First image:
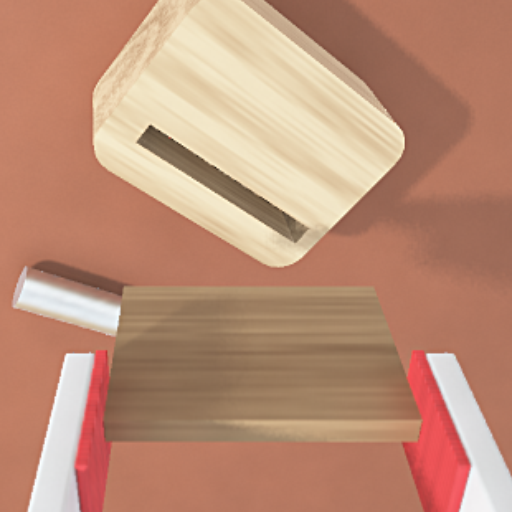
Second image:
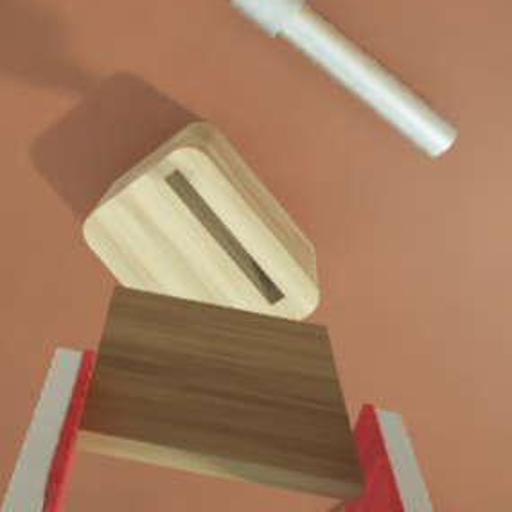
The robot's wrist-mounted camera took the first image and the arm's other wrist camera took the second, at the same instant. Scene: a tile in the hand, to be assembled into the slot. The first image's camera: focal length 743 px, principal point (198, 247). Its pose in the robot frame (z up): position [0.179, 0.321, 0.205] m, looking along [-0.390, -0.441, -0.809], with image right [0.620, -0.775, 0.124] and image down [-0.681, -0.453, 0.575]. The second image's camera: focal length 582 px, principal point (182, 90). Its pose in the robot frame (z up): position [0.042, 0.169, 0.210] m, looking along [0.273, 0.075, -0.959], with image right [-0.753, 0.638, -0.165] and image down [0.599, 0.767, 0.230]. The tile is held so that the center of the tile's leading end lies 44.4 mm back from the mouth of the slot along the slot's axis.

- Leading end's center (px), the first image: (248, 295)
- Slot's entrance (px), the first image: (227, 187)
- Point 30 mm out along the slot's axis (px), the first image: (246, 250)
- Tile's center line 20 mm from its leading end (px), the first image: (253, 349)
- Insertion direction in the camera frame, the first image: [-0.12, -0.58, 0.81]
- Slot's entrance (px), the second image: (225, 238)
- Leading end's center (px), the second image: (218, 312)
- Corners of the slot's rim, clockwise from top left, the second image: (163, 179), (177, 168), (285, 296), (271, 306)
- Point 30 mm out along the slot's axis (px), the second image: (215, 287)
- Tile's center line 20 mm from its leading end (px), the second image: (218, 372)
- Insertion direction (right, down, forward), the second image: [0.16, -0.23, 0.96]
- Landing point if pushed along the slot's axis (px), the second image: (232, 234)
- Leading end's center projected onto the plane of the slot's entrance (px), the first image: (219, 194)
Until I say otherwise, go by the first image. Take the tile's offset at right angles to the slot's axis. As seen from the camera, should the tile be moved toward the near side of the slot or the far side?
near
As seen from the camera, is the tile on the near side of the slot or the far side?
far
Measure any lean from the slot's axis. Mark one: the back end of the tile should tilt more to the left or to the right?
right
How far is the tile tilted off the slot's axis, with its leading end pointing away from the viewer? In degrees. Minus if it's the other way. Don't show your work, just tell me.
7
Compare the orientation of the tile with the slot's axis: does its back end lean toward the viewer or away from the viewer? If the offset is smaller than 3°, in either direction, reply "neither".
Toward
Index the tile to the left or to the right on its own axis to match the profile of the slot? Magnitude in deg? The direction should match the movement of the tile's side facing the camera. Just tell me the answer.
38° right
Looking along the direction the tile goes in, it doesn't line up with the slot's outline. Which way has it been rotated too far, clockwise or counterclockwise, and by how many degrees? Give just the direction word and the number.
counterclockwise 38
